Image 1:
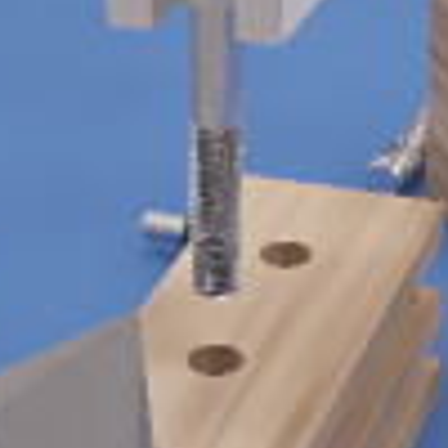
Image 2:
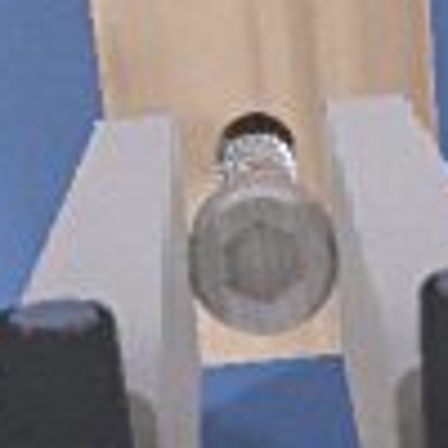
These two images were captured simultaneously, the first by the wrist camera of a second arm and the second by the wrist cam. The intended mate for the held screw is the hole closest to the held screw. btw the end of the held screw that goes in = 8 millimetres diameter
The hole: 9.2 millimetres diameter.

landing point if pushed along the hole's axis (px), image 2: (254, 140)
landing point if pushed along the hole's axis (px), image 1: (217, 355)
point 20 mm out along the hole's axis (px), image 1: (211, 246)
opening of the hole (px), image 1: (215, 360)
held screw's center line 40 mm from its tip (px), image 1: (217, 33)
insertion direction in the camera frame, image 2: [-0.01, -0.34, 0.94]
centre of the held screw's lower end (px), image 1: (215, 290)
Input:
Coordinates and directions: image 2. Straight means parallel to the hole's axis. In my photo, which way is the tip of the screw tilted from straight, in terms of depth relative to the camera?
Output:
Away from the camera
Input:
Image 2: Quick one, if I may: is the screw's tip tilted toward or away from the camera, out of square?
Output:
Away
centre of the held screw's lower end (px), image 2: (256, 168)
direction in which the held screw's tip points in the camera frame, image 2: [0.01, -0.22, 0.98]
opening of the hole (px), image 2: (256, 151)
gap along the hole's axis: 12 mm
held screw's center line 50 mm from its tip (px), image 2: (262, 257)
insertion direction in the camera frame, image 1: [0.03, 0.83, 0.56]
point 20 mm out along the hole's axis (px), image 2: (260, 202)
